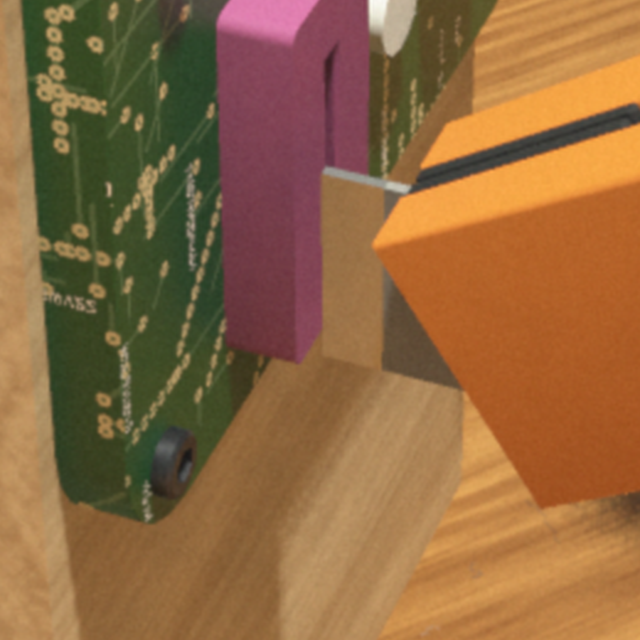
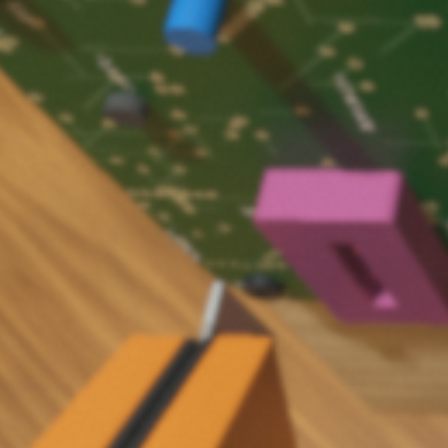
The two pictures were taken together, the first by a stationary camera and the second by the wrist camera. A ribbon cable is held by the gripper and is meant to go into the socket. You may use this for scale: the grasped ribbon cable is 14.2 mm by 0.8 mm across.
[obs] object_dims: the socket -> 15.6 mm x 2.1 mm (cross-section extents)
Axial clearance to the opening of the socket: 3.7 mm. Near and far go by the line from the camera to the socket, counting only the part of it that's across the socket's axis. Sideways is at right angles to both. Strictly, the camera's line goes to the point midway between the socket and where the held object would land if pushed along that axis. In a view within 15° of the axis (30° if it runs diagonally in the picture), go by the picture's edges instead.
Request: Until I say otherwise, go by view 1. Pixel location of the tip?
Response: [324, 262]
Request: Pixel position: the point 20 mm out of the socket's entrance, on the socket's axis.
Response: [630, 222]
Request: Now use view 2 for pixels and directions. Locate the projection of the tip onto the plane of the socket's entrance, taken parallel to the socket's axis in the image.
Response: [255, 274]
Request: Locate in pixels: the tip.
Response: [247, 309]
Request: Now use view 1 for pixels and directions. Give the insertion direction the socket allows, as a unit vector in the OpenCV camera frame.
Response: [-0.94, -0.22, 0.28]
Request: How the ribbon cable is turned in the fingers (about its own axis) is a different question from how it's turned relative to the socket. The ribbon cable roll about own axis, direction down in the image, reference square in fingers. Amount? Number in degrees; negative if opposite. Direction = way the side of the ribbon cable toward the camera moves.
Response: 0
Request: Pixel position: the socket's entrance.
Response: [332, 153]
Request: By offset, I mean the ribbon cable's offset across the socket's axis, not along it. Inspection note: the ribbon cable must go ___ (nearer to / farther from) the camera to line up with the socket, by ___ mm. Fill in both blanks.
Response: Farther from, 8.4 mm
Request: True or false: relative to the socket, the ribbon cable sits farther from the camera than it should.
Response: False
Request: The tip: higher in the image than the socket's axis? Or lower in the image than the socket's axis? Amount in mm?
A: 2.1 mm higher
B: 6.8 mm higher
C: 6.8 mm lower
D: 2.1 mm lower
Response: C
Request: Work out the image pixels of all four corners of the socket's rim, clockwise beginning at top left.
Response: [338, 44], [338, 239], [326, 257], [326, 62]
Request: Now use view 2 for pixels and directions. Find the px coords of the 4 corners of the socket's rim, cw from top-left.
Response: [328, 244], [350, 244], [394, 306], [375, 305]
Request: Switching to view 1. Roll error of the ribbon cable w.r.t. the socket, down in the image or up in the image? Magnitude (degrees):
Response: 0°
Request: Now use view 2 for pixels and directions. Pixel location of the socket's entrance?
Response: [363, 277]
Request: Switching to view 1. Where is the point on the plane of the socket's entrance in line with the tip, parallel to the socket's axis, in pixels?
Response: [267, 248]
